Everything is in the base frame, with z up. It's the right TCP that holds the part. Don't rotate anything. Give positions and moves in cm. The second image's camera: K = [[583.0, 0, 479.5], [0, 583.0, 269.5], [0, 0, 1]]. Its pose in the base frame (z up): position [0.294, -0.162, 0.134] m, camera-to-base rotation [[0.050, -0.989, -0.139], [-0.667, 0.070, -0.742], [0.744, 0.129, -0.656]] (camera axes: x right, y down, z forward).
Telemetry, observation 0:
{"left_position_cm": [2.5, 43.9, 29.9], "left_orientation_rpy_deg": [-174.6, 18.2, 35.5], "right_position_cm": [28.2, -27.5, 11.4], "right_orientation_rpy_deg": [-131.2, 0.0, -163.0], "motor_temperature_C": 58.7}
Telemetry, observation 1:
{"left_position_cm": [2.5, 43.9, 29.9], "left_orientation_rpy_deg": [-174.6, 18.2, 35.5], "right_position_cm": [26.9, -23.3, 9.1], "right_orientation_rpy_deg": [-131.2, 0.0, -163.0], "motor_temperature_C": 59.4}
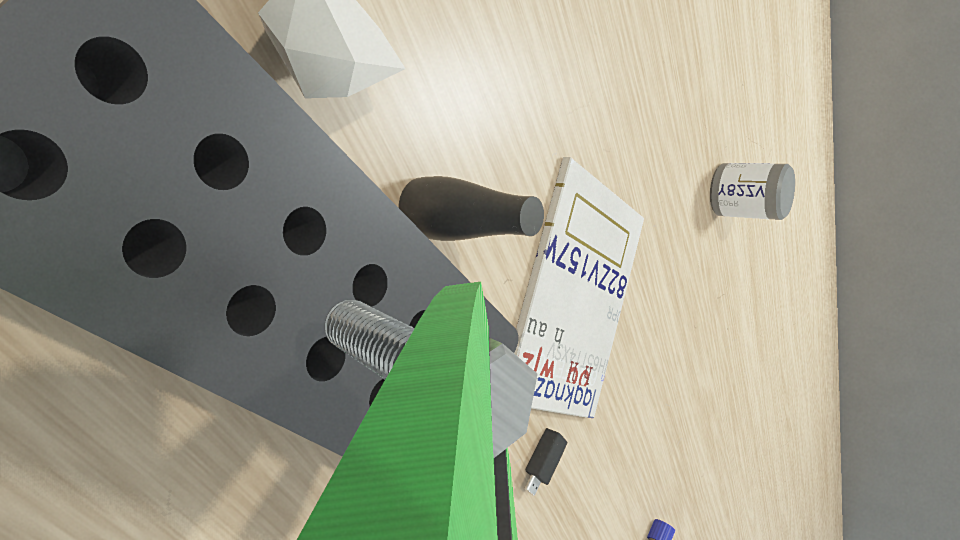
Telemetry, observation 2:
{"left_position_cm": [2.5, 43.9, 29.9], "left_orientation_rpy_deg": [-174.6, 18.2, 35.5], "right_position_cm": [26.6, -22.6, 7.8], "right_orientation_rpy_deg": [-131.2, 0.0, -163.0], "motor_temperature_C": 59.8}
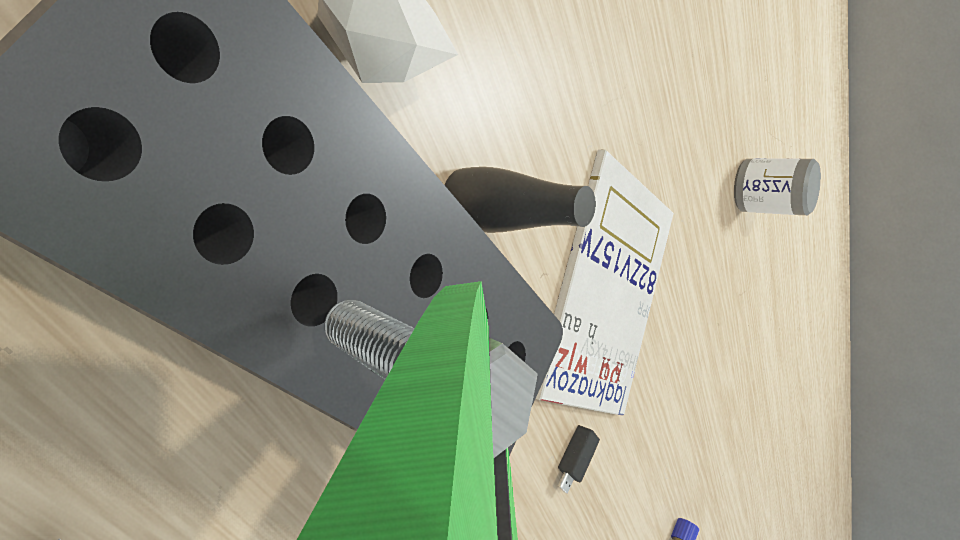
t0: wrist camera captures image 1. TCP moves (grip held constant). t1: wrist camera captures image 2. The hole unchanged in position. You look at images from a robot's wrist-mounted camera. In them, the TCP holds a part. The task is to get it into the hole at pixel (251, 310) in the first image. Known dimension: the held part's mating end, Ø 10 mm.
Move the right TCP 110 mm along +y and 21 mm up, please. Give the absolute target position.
[26.6, -11.6, 9.9]
